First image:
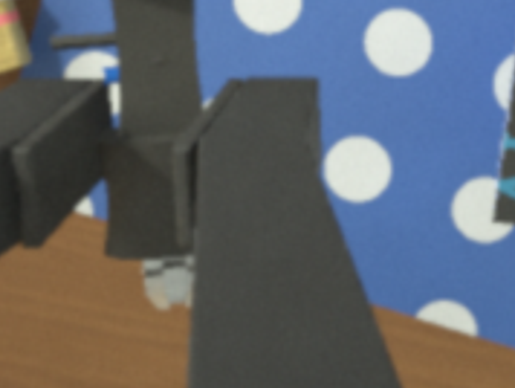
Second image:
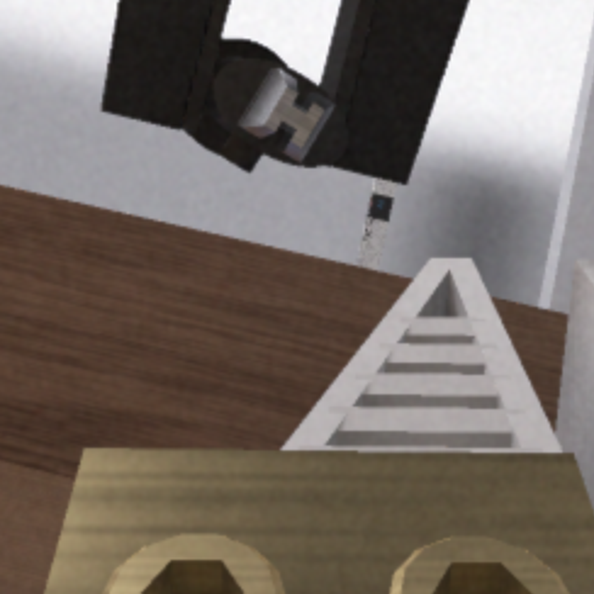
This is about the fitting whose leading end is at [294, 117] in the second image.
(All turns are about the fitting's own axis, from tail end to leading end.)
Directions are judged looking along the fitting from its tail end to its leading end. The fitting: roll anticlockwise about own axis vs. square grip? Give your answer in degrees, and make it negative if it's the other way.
17
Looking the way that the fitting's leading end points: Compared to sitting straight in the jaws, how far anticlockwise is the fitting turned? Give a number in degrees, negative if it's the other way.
17
